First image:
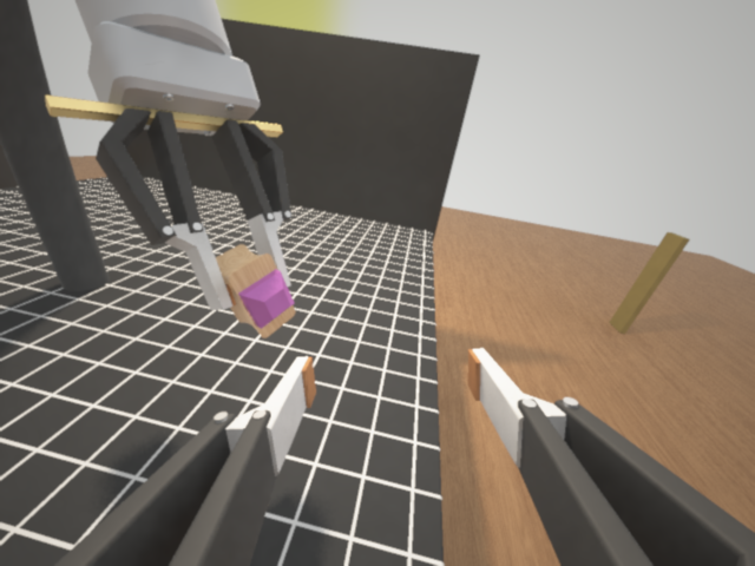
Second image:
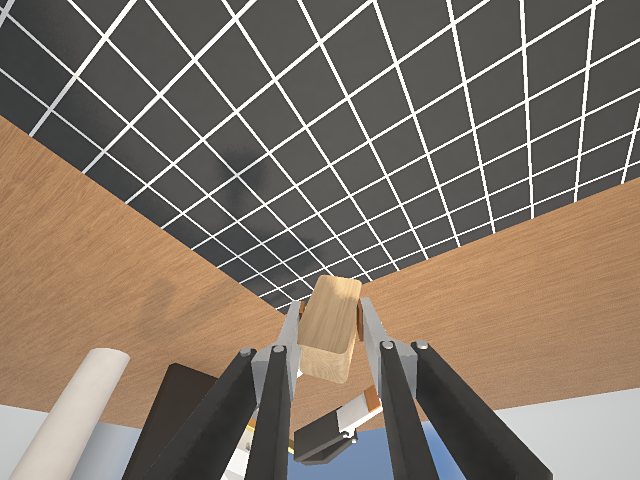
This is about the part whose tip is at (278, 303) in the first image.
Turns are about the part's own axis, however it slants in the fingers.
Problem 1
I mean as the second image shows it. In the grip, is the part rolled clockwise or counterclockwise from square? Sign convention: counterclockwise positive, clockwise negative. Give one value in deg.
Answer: -17

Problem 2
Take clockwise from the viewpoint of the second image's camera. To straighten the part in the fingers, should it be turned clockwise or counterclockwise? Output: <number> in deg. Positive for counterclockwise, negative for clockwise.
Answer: 17

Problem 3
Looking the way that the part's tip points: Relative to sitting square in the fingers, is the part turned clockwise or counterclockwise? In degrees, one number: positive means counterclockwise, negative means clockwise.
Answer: -17
